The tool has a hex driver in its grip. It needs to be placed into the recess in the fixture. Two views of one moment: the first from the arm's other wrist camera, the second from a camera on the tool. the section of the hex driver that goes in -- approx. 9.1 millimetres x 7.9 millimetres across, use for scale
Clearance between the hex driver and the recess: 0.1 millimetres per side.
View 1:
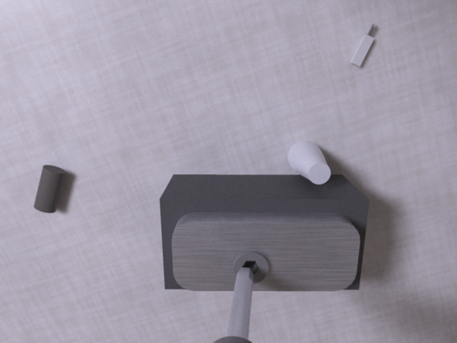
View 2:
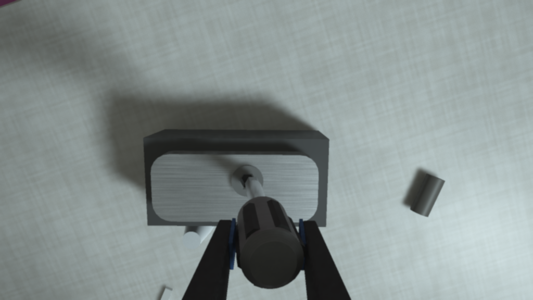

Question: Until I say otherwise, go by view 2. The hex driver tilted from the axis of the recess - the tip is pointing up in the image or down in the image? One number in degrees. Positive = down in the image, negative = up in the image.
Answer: -1
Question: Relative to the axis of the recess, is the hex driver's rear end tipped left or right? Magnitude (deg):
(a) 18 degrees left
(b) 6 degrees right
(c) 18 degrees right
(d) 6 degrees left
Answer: b
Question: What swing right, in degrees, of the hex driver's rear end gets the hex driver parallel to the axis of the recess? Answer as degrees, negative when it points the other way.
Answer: -6
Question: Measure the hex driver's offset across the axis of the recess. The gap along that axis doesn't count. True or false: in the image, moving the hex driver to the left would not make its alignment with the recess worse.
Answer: True
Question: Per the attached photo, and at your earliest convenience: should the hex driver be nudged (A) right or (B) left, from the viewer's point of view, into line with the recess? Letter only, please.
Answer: B
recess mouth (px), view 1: [251, 268]
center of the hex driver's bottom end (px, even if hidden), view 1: [245, 273]
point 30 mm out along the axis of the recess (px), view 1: [254, 303]
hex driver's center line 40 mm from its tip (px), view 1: [239, 323]
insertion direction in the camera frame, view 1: [0.00, -0.27, 0.96]
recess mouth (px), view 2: [247, 181]
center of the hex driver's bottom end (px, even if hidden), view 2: [252, 183]
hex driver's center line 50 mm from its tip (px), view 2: [259, 212]
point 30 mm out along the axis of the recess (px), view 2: [244, 195]
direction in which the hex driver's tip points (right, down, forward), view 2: [-0.11, -0.18, 0.98]
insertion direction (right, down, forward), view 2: [0.00, -0.17, 0.99]
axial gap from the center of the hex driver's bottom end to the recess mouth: 4.7 mm
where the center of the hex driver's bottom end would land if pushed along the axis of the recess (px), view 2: [252, 181]
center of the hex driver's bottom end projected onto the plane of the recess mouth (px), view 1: [245, 268]
